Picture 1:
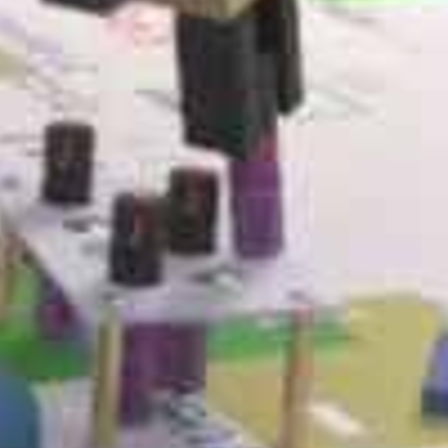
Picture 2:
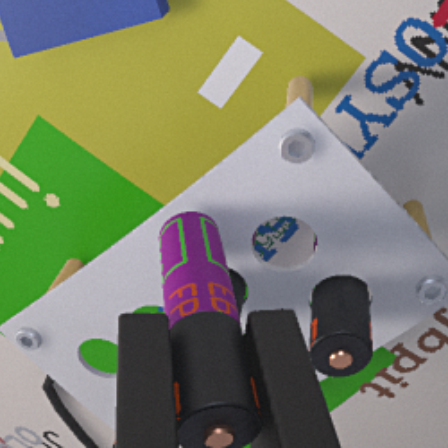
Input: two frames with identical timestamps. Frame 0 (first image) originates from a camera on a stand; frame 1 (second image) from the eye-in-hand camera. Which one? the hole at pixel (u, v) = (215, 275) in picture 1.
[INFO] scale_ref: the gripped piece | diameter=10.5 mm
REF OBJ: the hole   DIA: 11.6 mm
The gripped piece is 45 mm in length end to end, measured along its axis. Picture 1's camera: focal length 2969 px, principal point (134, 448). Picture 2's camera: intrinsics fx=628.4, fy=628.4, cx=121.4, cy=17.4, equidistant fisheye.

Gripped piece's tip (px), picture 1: (258, 247)
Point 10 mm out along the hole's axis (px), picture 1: (219, 225)
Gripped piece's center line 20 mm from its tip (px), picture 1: (252, 158)
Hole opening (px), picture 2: (284, 244)
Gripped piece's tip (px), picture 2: (189, 235)
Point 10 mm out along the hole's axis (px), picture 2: (280, 278)
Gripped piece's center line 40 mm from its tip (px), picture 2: (215, 407)
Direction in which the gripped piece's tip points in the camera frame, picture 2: [0.01, -0.23, 0.97]
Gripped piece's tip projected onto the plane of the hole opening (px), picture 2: (190, 231)
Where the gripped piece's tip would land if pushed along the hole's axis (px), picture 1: (258, 254)

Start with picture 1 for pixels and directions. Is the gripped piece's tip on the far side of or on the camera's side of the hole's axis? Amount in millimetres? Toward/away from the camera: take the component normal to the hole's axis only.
Far side, 14.6 mm

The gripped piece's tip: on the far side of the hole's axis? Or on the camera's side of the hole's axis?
Far side

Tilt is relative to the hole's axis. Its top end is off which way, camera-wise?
Toward the camera.
